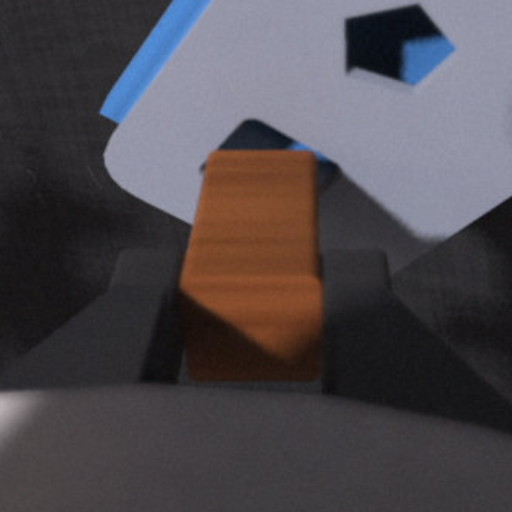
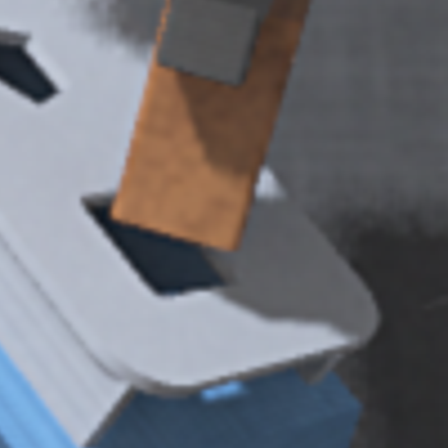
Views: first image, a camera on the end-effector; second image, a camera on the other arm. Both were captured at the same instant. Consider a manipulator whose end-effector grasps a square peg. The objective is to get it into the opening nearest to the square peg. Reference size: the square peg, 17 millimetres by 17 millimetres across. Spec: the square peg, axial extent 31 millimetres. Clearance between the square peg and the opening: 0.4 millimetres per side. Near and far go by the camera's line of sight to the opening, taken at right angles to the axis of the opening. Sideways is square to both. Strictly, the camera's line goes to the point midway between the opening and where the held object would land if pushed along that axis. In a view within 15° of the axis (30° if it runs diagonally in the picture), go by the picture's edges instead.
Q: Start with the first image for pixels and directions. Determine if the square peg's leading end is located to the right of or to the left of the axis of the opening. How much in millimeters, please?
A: 0.0 mm
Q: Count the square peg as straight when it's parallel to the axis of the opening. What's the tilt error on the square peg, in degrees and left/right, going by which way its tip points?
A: 5° left
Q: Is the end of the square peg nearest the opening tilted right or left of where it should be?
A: left
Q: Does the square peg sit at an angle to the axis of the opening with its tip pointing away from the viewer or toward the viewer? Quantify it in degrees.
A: Away, 20 degrees
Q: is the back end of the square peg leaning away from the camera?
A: no
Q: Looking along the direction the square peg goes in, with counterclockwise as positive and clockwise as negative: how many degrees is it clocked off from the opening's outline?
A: 34°
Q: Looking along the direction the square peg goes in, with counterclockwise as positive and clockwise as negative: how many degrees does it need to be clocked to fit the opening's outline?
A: -34°
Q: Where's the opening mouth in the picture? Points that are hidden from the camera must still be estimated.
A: (269, 172)
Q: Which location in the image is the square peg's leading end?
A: (263, 197)
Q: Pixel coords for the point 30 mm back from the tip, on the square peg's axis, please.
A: (252, 323)
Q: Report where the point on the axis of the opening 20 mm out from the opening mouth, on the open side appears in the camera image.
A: (243, 273)
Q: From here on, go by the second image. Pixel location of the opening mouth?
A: (162, 239)
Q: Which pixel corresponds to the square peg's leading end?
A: (182, 211)
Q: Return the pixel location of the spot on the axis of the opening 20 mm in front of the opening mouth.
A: (241, 132)
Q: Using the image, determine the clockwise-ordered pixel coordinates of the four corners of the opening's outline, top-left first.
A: (79, 199), (165, 184), (243, 279), (158, 298)
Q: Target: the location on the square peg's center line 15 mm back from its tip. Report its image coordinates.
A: (211, 106)
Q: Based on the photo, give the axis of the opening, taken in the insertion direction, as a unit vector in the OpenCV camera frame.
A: [-0.46, 0.65, 0.60]
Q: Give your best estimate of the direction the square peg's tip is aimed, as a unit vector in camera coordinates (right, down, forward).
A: [-0.21, 0.86, 0.46]
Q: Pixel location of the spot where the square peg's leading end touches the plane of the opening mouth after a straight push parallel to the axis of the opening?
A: (161, 239)
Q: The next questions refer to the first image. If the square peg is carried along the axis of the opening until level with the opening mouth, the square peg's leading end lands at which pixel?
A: (269, 171)
